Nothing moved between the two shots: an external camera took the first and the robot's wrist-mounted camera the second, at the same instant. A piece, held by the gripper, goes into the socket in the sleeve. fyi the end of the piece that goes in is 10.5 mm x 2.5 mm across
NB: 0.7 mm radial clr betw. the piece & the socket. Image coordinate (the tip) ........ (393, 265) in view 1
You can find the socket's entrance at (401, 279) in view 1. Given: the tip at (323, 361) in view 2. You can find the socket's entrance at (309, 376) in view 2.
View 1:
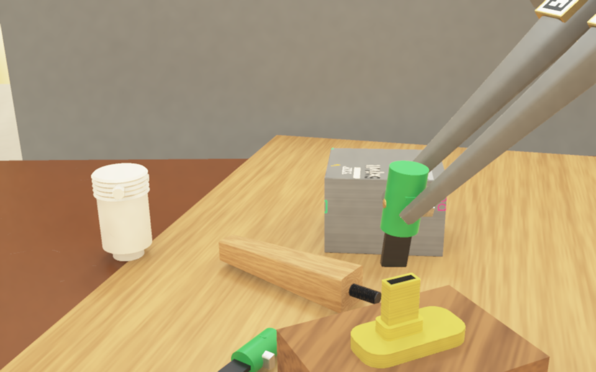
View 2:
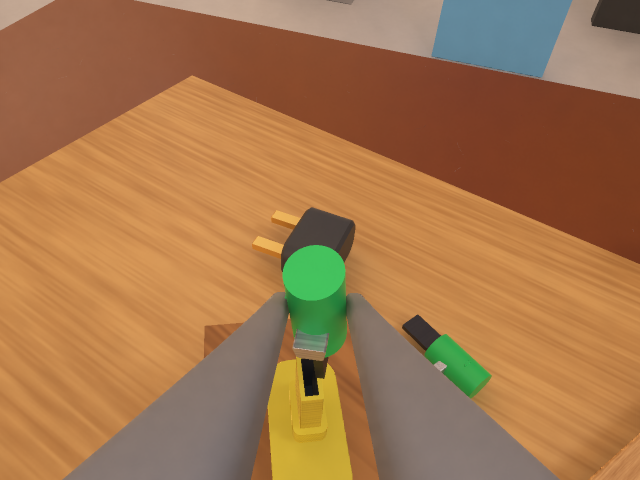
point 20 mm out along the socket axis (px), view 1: (403, 234)
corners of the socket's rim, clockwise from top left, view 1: (385, 280), (411, 274), (416, 278), (391, 284)
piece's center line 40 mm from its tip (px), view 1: (407, 175)
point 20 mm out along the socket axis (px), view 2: (312, 337)
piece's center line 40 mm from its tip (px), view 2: (314, 279)
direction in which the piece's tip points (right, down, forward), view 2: [0.05, 0.64, 0.77]
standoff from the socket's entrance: 4.8 mm
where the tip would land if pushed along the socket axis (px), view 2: (322, 370)
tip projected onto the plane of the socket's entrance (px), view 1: (392, 276)
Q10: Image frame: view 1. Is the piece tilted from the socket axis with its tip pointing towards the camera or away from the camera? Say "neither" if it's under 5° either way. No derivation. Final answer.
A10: neither
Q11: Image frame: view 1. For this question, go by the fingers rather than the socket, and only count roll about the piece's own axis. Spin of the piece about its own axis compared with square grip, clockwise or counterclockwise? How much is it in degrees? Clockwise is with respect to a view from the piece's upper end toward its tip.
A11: clockwise, 9.8°
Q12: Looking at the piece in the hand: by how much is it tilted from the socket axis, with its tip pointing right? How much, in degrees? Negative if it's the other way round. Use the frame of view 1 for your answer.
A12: -6.1
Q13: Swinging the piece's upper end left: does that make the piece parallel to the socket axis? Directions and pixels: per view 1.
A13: yes
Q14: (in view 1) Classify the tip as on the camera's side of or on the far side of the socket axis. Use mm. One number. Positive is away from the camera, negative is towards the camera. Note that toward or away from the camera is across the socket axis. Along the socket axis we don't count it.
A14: 2.4
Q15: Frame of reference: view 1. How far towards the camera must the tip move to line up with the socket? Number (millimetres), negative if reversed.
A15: 2.4
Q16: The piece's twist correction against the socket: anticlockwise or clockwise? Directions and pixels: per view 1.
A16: The twist correction is anticlockwise.
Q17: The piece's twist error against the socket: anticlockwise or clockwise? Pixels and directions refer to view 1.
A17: The twist error is clockwise.
